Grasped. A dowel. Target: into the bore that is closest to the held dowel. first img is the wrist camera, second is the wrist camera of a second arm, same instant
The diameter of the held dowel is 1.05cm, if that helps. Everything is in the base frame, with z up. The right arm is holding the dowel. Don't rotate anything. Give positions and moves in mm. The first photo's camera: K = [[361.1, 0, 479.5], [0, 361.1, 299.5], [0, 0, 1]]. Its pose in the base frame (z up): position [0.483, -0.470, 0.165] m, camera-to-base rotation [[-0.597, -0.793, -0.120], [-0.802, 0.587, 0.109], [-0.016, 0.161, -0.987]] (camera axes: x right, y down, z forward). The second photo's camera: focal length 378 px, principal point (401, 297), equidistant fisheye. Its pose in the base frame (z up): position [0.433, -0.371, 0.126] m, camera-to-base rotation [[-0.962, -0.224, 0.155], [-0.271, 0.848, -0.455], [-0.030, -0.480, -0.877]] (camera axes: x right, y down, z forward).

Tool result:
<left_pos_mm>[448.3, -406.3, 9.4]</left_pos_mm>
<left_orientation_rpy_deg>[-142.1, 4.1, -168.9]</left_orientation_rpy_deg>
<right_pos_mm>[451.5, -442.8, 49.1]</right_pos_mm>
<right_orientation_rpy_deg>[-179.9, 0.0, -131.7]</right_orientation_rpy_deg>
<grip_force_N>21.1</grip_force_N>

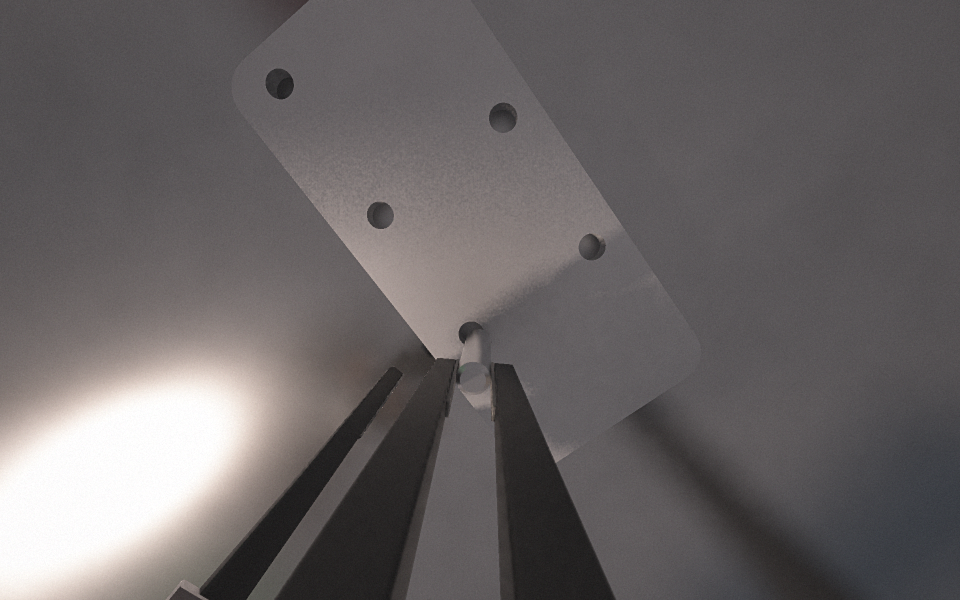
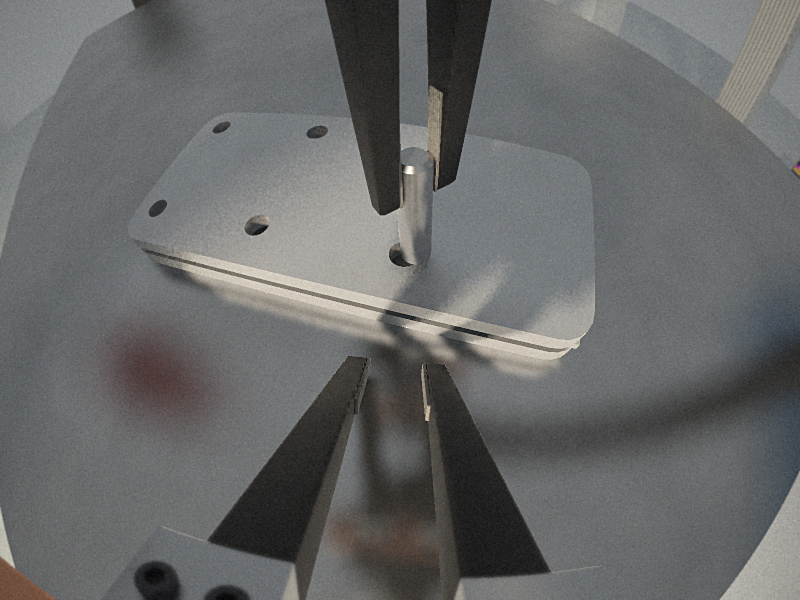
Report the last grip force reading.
21.1 N
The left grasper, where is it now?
[448.3, -406.3, 9.4]
